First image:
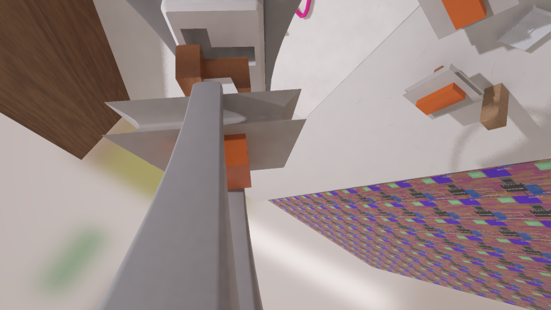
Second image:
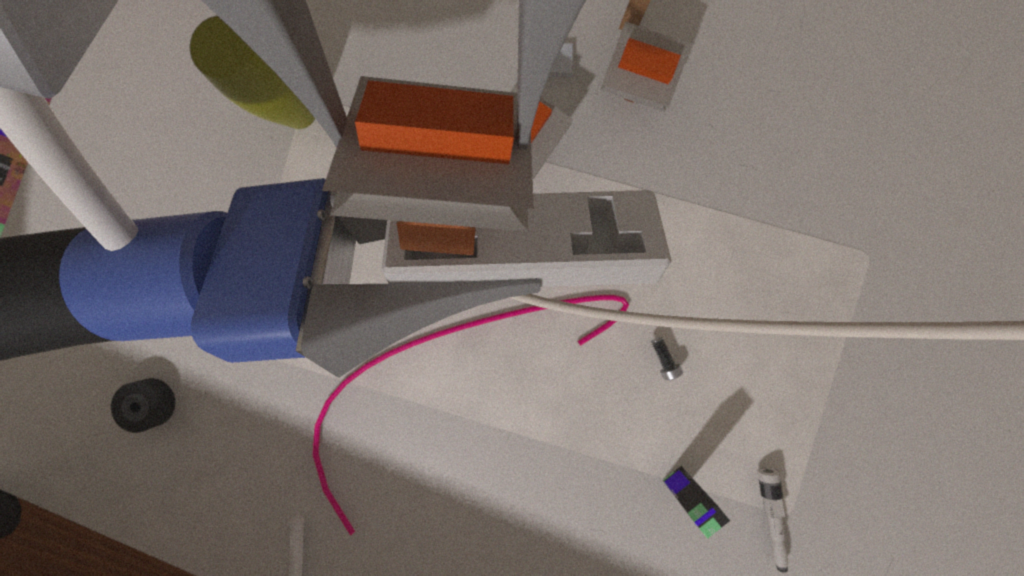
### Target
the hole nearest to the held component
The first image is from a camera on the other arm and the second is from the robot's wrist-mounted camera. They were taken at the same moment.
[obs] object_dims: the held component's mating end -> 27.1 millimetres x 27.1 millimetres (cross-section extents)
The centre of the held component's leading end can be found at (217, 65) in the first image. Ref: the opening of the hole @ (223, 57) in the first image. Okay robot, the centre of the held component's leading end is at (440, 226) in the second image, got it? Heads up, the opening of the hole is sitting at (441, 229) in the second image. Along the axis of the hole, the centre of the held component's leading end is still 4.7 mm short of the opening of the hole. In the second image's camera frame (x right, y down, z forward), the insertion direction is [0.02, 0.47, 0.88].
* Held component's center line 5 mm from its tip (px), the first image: (217, 74)
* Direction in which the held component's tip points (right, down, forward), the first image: [-0.11, -0.96, 0.27]
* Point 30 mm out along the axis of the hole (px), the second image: (430, 176)
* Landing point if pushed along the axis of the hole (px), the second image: (441, 233)
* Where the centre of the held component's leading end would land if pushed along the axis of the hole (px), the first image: (218, 57)
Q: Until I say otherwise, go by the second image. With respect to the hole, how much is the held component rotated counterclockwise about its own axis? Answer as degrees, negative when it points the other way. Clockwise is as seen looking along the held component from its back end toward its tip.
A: -2.5
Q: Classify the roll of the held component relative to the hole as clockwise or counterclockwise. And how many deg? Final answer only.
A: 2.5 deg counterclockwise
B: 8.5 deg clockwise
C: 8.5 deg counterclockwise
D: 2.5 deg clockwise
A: D
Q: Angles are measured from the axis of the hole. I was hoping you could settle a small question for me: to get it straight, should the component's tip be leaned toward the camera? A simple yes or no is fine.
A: No
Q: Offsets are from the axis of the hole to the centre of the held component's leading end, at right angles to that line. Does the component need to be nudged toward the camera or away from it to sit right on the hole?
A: Away from it
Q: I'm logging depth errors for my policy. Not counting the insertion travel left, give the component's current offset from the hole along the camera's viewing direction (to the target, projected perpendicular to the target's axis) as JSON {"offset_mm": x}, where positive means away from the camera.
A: {"offset_mm": -2.2}
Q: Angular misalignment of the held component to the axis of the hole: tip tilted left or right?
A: Left
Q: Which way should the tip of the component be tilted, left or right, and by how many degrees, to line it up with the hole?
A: Right, 8.1 degrees
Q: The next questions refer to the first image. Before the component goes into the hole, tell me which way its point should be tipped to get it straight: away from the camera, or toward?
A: Away
